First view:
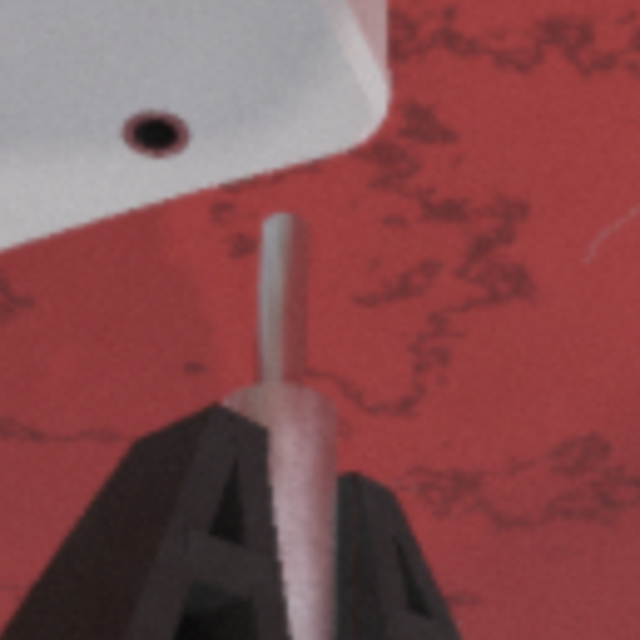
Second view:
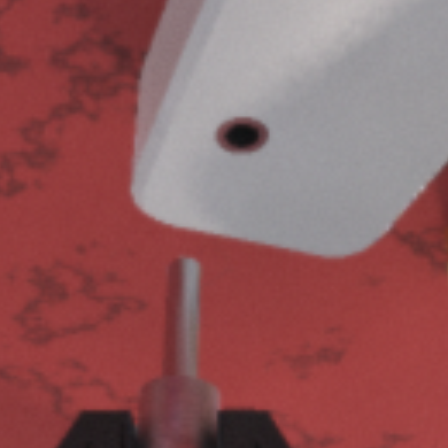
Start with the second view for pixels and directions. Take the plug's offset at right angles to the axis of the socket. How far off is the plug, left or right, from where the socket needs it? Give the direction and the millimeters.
7.0 mm left
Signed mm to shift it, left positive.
-7.0 mm
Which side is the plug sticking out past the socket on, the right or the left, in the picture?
left
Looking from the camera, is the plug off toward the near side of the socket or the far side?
Far side
